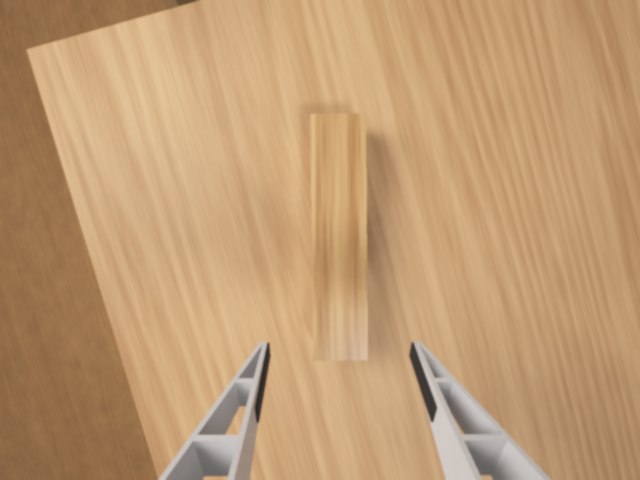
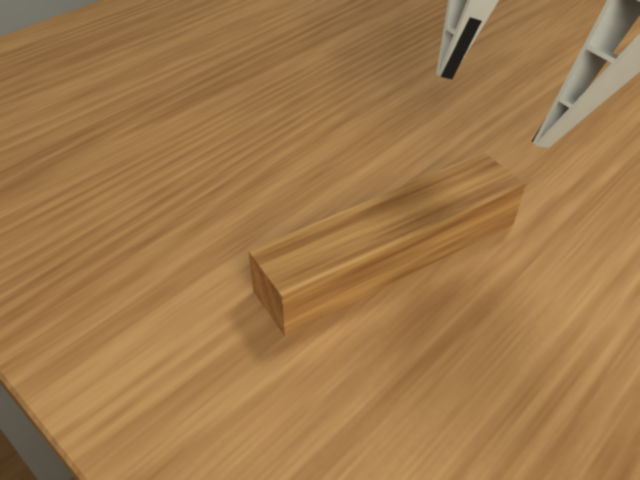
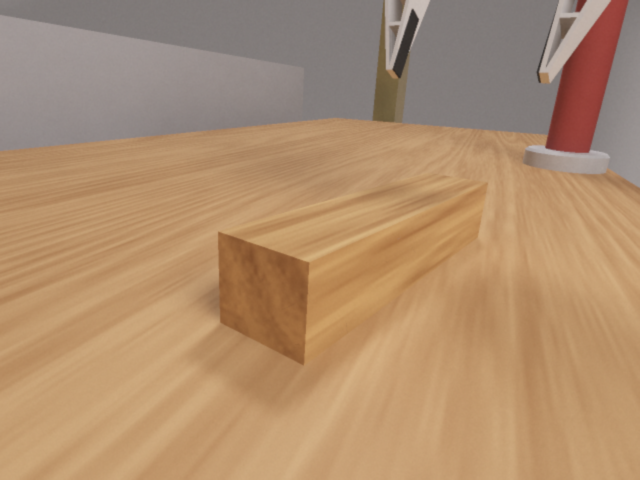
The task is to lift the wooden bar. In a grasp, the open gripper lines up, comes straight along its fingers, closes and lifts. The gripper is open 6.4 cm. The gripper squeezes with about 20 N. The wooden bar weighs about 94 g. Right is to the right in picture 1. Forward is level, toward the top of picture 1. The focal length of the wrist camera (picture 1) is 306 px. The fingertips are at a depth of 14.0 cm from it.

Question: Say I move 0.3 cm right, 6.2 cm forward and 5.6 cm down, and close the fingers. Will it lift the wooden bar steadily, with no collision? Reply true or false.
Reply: true

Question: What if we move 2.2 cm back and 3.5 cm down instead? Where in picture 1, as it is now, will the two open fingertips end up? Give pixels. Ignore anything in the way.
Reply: [280, 362] and [391, 362]

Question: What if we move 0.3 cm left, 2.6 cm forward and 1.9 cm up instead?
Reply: [255, 303] and [418, 303]
